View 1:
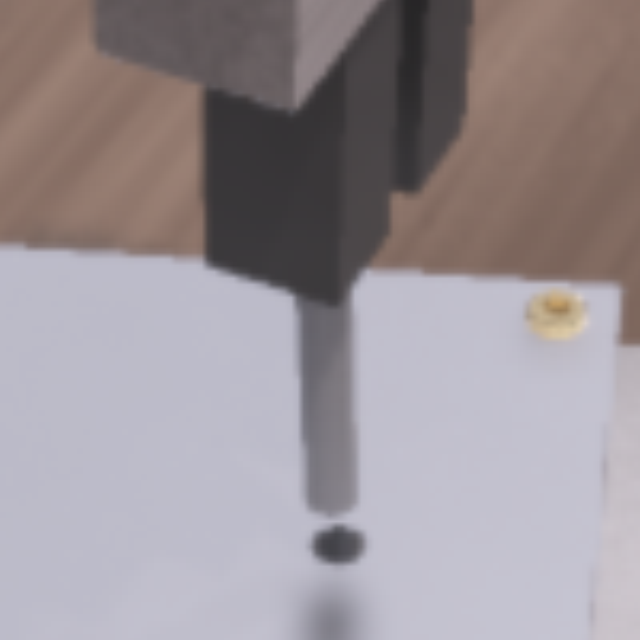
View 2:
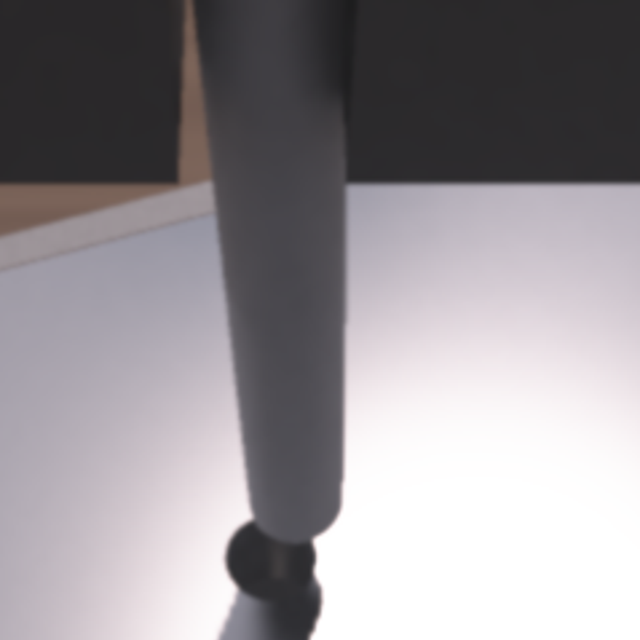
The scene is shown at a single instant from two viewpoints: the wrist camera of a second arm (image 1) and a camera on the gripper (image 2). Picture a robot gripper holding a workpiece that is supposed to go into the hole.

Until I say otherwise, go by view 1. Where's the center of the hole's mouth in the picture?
[338, 545]
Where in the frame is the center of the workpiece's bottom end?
[332, 504]
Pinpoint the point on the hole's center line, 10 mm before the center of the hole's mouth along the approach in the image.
[338, 454]
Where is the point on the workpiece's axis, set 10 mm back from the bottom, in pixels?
[328, 406]
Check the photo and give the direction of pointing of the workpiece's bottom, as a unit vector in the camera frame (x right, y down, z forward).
[0.08, 0.68, 0.73]
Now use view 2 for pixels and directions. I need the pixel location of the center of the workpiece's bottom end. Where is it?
[296, 503]
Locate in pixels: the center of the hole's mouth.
[271, 557]
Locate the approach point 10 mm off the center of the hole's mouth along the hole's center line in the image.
[268, 456]
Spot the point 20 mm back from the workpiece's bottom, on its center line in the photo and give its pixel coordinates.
[283, 259]
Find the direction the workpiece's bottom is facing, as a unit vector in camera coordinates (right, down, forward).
[0.04, 0.53, 0.85]
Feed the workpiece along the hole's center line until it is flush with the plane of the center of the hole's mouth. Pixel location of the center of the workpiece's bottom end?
[296, 557]
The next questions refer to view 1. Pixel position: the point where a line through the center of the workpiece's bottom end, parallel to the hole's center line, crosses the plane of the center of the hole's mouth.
[332, 554]
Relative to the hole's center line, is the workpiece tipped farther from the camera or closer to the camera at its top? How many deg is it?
2° farther
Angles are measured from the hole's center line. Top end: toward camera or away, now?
away
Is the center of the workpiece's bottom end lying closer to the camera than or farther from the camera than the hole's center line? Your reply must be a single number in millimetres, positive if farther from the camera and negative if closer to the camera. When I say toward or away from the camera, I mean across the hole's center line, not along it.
-1.1
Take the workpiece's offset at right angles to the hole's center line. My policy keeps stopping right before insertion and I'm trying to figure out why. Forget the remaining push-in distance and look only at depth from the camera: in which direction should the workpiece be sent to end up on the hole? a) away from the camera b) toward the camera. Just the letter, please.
a
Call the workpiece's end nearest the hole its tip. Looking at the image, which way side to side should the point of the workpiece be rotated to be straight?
Left
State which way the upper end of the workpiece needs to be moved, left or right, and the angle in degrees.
Right, 2 degrees
